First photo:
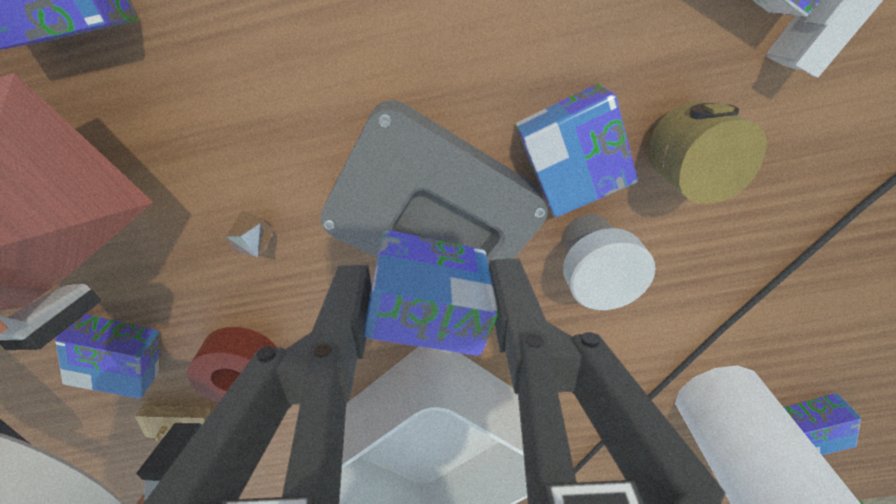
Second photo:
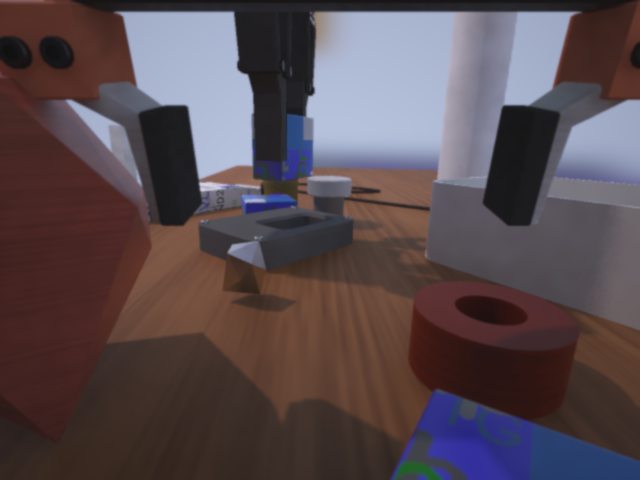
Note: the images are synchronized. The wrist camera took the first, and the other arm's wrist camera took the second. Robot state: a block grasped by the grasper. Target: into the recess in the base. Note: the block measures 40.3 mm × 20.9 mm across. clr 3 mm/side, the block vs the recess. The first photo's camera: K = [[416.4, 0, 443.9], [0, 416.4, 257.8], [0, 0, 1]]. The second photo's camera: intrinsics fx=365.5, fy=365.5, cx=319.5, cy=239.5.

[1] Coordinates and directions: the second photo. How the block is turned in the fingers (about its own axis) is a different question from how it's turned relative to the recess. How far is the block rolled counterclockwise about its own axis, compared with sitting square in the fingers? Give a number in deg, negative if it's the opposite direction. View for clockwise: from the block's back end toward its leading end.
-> -16

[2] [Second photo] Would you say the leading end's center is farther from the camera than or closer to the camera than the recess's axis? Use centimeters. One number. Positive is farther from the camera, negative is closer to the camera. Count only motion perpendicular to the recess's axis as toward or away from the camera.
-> -0.6

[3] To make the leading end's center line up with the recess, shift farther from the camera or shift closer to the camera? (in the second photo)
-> Farther

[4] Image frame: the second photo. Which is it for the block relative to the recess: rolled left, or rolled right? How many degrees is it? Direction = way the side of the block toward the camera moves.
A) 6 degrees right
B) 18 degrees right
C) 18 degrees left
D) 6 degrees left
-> B
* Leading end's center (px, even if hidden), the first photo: (429, 261)
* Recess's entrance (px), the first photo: (447, 235)
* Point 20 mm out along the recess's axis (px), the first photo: (448, 260)
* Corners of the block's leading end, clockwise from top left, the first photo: (384, 229), (485, 250), (470, 289), (375, 272)
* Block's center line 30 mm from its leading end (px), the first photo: (430, 312)
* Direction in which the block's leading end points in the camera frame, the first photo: [-0.03, -0.56, 0.83]
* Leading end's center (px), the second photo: (284, 177)
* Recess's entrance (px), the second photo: (295, 220)
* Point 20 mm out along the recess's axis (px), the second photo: (296, 189)
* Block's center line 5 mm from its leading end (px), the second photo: (284, 169)
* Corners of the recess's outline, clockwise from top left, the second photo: (254, 221), (305, 212), (334, 218), (283, 229)
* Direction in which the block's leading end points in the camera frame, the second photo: [-0.02, 0.96, 0.26]
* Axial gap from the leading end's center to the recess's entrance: 2.8 cm
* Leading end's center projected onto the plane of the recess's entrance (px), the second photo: (284, 222)
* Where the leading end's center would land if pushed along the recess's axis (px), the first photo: (429, 225)

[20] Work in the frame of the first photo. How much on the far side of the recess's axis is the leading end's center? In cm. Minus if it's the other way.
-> -0.6

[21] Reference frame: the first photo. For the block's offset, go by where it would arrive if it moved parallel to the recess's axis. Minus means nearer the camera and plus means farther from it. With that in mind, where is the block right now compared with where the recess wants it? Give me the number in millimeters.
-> -6 mm
